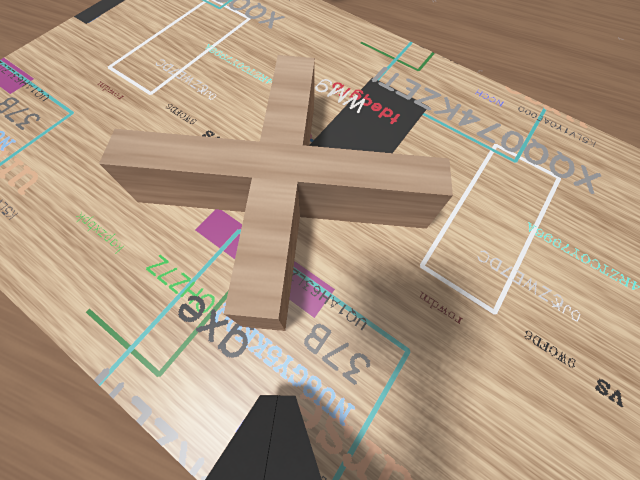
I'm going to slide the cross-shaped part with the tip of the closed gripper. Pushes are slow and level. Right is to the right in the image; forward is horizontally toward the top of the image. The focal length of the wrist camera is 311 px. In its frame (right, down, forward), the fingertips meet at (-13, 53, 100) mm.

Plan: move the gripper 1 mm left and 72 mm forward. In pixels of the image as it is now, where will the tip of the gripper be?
(284, 209)

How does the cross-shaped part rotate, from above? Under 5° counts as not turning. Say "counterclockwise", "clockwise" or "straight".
straight
